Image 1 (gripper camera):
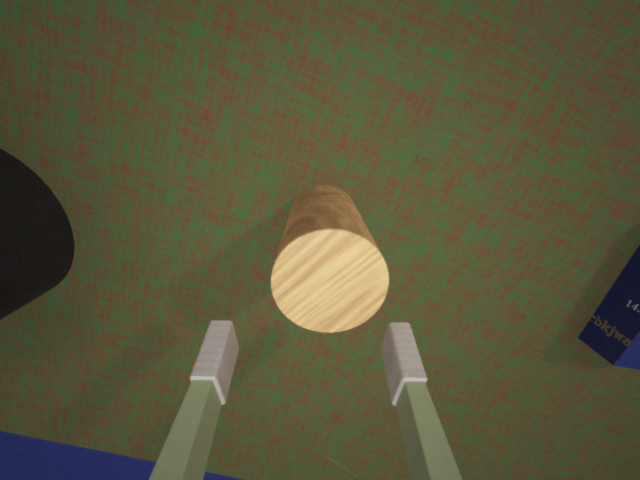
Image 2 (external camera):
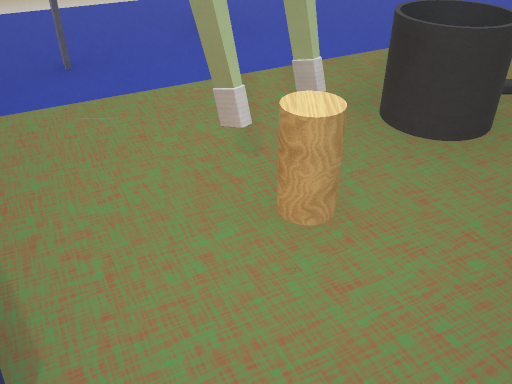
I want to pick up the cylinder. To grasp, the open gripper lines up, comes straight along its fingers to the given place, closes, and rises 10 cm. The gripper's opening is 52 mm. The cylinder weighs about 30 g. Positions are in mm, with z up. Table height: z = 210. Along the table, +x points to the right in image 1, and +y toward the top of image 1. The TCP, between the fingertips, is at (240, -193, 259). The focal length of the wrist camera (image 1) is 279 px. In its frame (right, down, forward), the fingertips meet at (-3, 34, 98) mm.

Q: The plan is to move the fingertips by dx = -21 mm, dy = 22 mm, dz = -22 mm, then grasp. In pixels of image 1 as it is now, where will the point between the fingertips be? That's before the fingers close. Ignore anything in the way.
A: (258, 253)

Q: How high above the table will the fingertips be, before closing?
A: 27 mm

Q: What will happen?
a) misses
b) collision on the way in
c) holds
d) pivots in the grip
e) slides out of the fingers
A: b

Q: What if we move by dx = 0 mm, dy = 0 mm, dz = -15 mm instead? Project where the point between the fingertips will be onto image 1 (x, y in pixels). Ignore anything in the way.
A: (311, 309)

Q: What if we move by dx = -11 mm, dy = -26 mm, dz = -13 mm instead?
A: (286, 363)

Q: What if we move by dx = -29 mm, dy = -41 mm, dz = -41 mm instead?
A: (259, 344)

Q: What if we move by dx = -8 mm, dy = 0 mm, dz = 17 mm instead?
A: (284, 374)

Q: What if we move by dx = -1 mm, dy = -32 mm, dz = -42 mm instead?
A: (310, 329)
